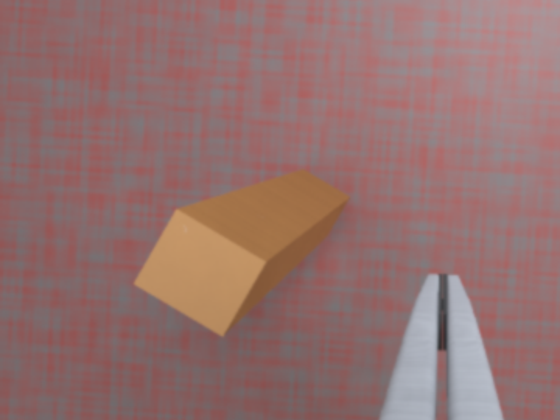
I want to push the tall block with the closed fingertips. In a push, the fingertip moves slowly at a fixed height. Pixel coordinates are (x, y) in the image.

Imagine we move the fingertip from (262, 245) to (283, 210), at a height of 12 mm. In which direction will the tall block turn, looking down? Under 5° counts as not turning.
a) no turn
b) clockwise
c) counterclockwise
b
